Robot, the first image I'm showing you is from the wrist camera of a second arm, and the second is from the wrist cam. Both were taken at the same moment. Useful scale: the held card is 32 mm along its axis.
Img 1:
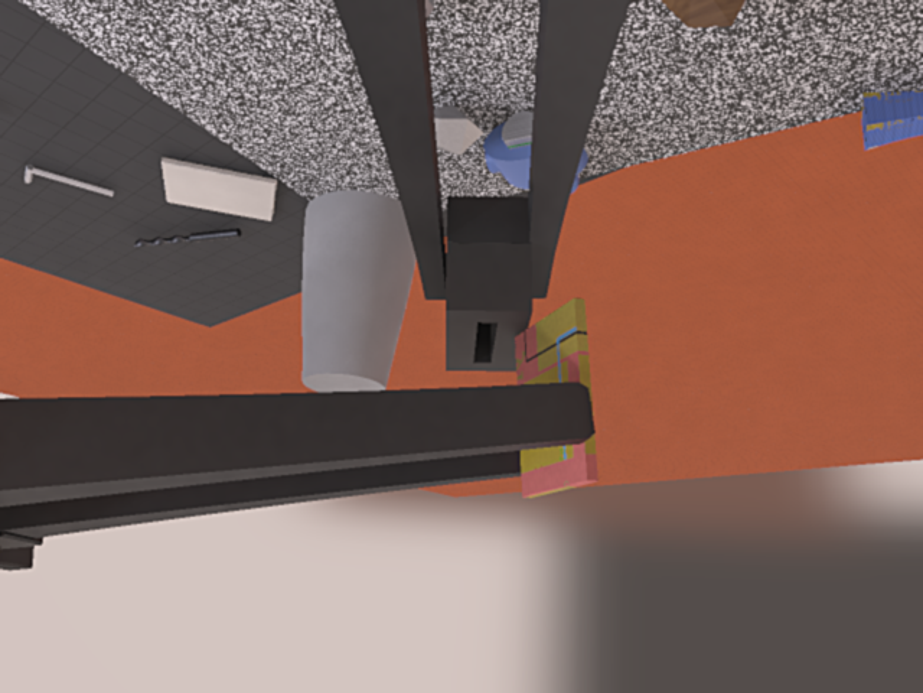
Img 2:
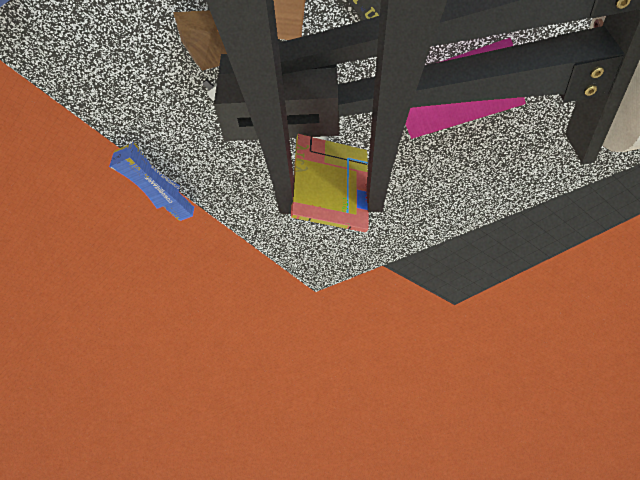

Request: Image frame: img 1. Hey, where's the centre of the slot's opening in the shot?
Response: (484, 344)
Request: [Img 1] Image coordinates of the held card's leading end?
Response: (547, 318)
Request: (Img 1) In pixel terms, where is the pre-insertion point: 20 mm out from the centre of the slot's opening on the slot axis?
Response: (485, 439)
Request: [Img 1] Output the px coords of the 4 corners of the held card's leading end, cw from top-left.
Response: (514, 336), (574, 297), (584, 298), (524, 337)
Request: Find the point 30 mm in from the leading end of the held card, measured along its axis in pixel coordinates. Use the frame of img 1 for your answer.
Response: (557, 478)
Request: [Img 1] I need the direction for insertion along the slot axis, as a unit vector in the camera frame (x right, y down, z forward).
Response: [0.01, -0.95, 0.32]
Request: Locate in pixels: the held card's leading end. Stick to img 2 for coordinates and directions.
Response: (332, 143)
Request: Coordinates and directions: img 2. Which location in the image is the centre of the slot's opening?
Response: (278, 120)
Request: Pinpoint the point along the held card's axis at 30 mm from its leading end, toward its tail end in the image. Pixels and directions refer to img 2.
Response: (330, 218)
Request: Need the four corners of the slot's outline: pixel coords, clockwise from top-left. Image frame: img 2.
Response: (237, 117), (318, 113), (319, 123), (239, 127)
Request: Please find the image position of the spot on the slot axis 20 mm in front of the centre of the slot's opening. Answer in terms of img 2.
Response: (276, 168)
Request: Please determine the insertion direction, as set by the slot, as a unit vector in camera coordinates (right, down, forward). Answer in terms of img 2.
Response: [0.00, -0.83, 0.56]
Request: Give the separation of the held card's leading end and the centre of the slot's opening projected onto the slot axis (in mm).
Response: 0 mm
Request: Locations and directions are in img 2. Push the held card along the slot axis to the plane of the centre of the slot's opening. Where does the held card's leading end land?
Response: (332, 142)
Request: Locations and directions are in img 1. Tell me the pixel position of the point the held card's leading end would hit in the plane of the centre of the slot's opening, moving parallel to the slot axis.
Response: (547, 316)
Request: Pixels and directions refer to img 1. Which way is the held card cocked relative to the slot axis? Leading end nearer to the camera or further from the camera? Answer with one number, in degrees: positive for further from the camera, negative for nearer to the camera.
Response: -2.3
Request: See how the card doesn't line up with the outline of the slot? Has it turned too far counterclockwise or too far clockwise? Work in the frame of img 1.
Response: clockwise
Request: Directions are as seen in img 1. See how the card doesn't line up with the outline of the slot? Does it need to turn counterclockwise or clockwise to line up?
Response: counterclockwise
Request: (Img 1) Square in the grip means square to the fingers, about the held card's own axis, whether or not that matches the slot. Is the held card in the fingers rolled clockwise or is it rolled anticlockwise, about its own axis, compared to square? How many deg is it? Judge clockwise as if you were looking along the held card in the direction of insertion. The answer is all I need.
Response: clockwise, 18.9°
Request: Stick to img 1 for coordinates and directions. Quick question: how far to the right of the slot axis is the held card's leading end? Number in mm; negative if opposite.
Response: 12
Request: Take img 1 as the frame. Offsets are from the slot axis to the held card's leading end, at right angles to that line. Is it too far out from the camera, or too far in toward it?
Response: Too far in toward the camera, 16 mm.
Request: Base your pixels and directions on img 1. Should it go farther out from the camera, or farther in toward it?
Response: Farther out from the camera, 16 mm.
